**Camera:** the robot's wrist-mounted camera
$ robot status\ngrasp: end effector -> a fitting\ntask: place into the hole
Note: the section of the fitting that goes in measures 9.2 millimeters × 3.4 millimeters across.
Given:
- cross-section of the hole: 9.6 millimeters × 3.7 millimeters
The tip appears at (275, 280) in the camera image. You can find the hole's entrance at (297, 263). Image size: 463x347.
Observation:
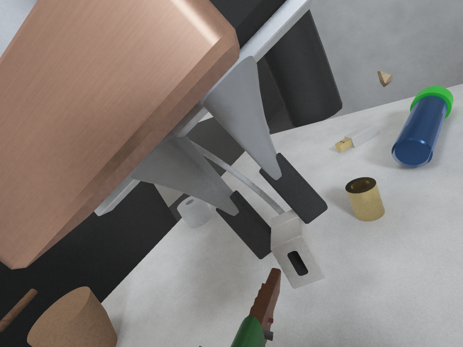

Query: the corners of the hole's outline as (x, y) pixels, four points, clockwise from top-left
(286, 253), (296, 249), (309, 273), (299, 276)

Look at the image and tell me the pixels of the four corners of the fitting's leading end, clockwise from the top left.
(271, 267), (281, 269), (279, 293), (270, 291)

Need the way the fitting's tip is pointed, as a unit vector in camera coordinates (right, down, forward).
[0.35, -0.13, 0.93]

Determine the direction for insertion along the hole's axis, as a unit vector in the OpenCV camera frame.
[0.16, -0.25, 0.96]

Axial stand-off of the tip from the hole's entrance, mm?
1.2 mm

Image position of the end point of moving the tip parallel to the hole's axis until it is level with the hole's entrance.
(275, 278)

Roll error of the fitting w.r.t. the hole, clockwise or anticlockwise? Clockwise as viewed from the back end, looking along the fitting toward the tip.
clockwise

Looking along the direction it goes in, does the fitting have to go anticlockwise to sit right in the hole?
Yes

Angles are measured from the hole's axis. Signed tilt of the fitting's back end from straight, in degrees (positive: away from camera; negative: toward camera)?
-8°

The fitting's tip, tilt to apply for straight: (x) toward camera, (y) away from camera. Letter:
x

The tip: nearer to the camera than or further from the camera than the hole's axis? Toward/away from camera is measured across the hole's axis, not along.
further

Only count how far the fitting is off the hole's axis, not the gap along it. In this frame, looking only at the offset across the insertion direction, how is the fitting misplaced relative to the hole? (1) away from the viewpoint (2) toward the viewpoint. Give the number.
1

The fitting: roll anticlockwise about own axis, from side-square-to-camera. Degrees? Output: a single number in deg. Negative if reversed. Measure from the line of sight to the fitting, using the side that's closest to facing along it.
+14

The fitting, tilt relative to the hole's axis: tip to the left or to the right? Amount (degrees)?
right, 10 degrees
